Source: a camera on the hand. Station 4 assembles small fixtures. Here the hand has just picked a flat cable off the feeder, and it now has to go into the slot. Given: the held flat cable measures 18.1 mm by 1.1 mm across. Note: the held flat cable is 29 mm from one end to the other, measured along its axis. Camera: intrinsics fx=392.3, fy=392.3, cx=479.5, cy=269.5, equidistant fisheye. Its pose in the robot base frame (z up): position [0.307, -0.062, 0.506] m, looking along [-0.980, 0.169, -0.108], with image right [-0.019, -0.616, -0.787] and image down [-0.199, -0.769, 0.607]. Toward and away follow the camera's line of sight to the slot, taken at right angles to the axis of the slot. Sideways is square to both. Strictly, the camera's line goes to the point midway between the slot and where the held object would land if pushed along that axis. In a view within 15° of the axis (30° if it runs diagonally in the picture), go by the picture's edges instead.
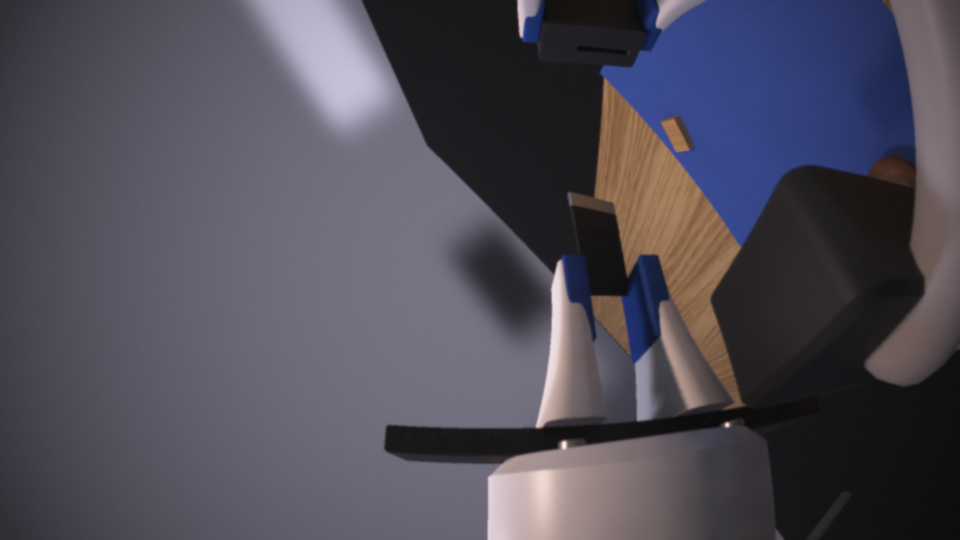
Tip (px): (591, 198)
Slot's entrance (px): (603, 50)
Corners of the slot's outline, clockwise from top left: (578, 46), (629, 51), (627, 55), (577, 50)
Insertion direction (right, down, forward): [0.00, -0.98, 0.21]
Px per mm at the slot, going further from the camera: 1.8
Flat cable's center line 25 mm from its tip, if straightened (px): (598, 281)
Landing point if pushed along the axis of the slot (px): (571, 53)
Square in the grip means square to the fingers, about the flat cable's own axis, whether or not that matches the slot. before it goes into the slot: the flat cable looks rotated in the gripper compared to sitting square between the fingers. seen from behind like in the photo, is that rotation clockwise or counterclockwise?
clockwise
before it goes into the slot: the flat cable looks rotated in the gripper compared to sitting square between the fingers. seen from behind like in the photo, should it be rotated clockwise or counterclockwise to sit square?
counterclockwise
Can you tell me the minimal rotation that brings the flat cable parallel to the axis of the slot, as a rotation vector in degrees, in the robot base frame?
[-5, -2, -3]
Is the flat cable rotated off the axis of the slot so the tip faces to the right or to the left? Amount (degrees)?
Left, 5°
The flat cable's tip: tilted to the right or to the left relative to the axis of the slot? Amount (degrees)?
Left, 5°
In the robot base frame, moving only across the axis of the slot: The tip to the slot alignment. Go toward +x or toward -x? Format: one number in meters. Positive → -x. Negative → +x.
-0.003
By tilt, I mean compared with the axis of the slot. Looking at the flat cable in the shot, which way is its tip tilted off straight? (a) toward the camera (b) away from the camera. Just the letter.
b
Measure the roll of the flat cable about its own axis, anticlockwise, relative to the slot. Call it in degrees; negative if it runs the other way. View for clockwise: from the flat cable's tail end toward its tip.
-30
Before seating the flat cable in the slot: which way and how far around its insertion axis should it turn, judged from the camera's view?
counterclockwise 30°
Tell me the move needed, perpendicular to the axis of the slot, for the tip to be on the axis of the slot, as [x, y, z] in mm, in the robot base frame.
[3.1, -6.8, -8.8]
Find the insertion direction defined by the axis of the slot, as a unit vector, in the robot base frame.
[-0.01, 0.79, -0.62]
